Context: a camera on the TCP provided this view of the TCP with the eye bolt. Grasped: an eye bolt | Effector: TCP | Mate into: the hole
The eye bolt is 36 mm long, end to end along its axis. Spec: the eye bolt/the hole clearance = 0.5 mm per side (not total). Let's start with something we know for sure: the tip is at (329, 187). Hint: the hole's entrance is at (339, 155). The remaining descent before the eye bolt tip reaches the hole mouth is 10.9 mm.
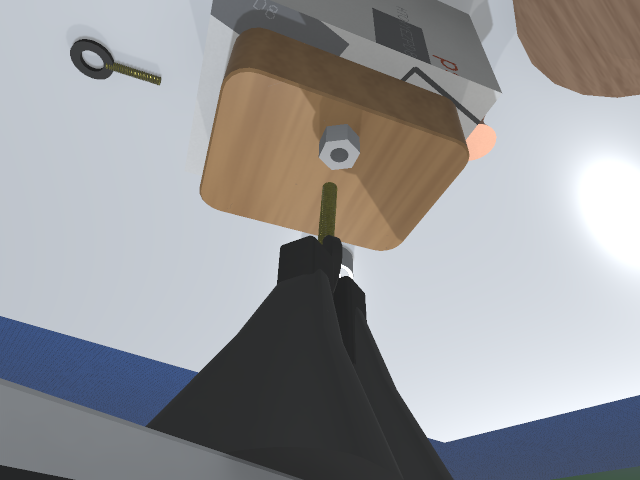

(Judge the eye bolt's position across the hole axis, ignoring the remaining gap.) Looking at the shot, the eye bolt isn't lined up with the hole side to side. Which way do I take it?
Right

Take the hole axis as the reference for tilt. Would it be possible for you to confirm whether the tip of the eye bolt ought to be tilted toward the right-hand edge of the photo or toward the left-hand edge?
It ought to be tilted toward the left-hand edge.

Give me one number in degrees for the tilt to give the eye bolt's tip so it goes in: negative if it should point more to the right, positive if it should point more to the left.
+2°

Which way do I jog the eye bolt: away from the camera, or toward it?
toward

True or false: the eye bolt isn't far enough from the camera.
False

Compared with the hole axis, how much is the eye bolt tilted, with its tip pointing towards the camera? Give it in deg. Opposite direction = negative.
-1

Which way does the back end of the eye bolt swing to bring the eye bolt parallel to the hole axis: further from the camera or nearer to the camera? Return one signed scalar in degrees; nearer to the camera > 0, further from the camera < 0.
-1

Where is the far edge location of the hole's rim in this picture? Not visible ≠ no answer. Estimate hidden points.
(339, 162)

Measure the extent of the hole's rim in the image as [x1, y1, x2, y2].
[330, 148, 348, 162]

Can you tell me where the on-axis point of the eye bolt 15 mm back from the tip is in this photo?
(326, 230)

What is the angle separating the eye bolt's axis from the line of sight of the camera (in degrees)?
43 degrees

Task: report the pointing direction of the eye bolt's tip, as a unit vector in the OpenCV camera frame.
[0.05, -0.77, 0.64]

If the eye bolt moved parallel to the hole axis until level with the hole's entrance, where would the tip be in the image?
(330, 159)

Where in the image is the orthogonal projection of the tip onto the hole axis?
(339, 182)

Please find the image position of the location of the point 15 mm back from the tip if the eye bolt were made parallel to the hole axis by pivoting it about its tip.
(329, 230)
